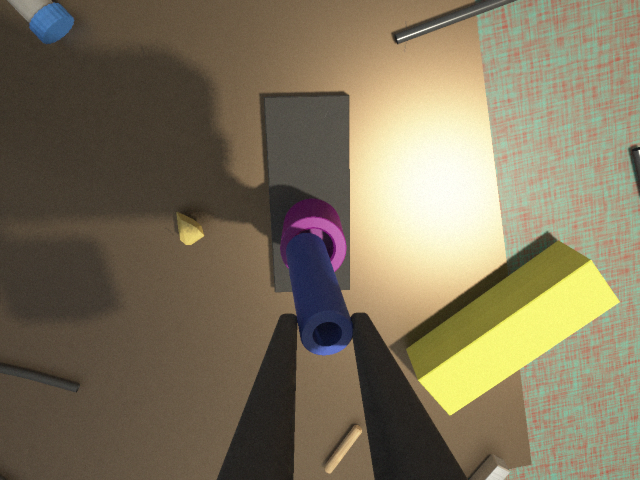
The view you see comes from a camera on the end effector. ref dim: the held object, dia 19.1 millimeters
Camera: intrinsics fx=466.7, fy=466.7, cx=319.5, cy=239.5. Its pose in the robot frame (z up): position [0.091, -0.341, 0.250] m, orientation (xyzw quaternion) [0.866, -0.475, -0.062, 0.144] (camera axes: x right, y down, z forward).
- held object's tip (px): (305, 251)
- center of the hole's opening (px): (313, 248)
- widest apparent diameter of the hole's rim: 41 px
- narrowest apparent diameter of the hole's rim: 39 px
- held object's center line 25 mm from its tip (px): (312, 276)
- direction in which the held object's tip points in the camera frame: [-0.14, -0.42, 0.90]
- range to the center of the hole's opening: 22.5 cm
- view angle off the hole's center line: 19°
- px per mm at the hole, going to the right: 2.1
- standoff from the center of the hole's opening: 2.9 mm
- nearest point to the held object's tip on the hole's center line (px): (313, 250)
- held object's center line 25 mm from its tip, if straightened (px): (305, 270)
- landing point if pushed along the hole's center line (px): (305, 249)

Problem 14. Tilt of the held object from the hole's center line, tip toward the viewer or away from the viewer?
toward

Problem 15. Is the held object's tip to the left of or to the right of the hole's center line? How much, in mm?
left, 3.6 mm

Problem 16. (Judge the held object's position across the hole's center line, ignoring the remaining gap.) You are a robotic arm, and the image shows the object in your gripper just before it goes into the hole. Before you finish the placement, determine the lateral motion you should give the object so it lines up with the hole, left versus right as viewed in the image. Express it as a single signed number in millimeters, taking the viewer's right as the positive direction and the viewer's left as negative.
+3.6 mm

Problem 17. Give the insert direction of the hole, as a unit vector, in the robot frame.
[0.00, 0.00, -1.00]

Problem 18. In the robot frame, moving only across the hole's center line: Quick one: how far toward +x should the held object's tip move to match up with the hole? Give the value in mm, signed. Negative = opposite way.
+2.0

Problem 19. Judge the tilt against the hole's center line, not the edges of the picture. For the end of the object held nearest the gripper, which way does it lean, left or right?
right

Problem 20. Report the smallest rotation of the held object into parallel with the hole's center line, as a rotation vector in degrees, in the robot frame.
[-9, 3, 0]

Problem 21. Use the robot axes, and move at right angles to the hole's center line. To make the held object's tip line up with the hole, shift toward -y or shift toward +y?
-y
